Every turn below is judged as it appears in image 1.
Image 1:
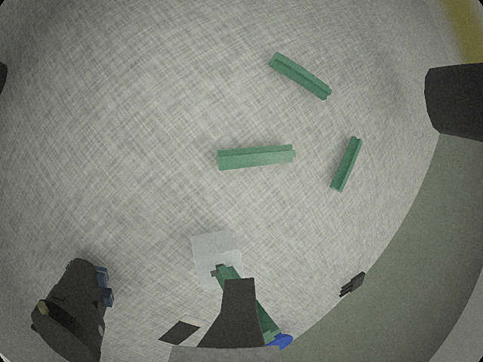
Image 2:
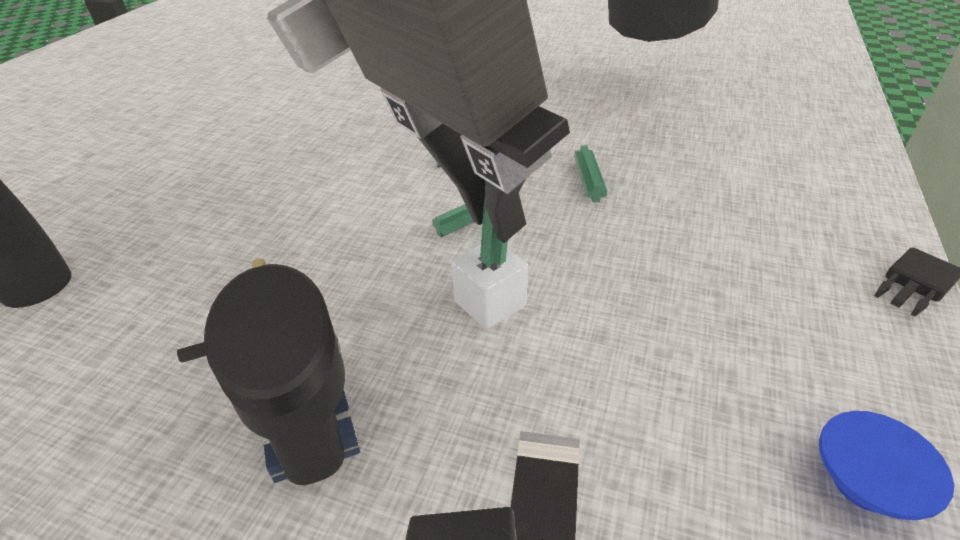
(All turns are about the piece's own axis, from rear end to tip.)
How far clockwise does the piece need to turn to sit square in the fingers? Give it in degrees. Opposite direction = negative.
13.8
